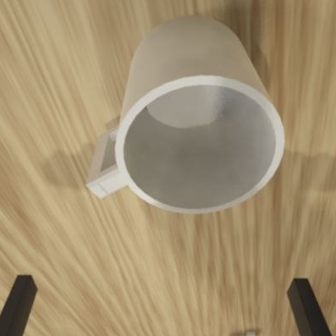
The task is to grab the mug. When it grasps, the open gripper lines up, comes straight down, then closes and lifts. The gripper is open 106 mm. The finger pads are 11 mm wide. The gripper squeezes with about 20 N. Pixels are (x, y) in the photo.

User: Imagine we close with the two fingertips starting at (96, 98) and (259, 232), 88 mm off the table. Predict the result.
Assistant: The fingers miss it, and close on air.
